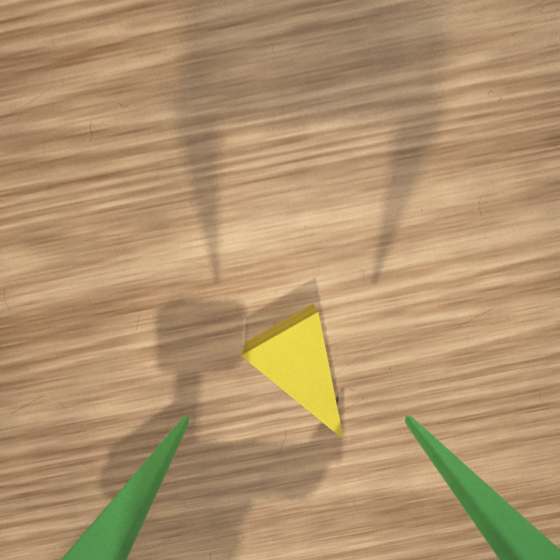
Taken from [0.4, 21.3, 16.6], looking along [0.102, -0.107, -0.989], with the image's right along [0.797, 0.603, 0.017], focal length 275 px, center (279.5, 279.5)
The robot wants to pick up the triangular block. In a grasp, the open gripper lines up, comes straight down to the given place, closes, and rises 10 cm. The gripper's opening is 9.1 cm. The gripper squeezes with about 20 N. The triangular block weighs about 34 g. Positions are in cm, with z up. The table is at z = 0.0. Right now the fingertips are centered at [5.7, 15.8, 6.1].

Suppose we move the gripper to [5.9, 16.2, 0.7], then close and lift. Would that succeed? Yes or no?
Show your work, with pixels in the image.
Open fingertips: [222, 360] and [371, 360]
Their height above the table: 0.7 cm
Way in: clear.
The fingers overlap it by 1.3 cm from their tips.
Width at the pads: 3.6 cm
Once gripped, the pads press on it about 20° from head-on.
Weight: about 34 g
Center of mass: [300, 362], 0.6 cm horizontally from the middle of where it's gripped
The pads can hold that.
Answer: Yes
